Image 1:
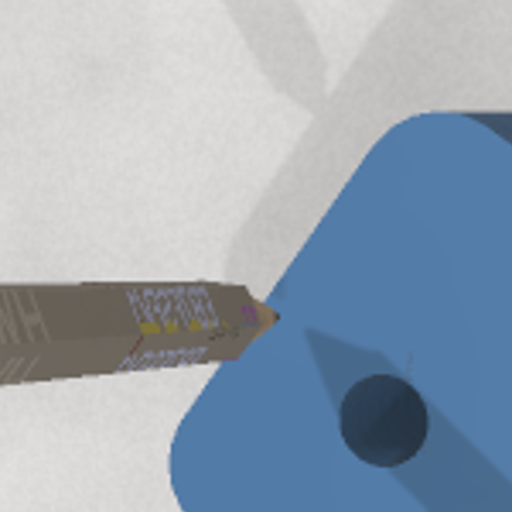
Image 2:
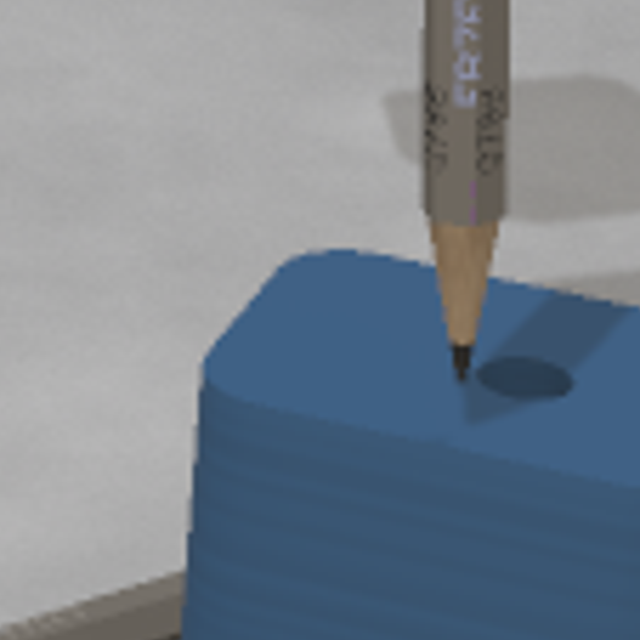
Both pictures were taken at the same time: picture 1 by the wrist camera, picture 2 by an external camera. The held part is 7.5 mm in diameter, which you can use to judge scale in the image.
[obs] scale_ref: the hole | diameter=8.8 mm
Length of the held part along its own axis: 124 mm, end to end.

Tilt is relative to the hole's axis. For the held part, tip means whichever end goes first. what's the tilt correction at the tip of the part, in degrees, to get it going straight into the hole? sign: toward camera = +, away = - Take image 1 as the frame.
+6°
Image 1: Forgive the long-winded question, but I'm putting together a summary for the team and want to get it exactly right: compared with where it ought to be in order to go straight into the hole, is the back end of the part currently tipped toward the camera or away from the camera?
Toward
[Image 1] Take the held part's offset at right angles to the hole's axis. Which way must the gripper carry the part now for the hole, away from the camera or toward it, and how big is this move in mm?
Toward the camera, 5.8 mm.
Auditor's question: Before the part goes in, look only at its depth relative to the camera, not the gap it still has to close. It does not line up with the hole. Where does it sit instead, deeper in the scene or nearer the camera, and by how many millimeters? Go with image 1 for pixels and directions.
Deeper in the scene, 5.8 mm
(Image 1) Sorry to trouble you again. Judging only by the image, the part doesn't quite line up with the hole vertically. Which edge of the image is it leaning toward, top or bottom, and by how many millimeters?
Top, 11.8 mm
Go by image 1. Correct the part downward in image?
Yes
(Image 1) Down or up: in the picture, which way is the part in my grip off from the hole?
up
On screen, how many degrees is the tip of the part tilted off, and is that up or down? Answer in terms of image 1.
2°, down
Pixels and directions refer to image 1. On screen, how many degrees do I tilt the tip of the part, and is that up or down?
2°, up
